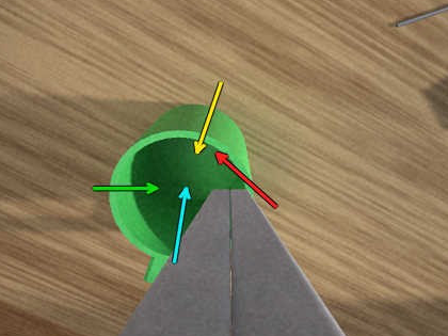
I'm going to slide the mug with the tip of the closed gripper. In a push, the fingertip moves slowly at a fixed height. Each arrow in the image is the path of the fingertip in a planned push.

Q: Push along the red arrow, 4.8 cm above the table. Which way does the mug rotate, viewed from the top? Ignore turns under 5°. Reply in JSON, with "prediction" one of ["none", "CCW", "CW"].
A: {"prediction": "CCW"}
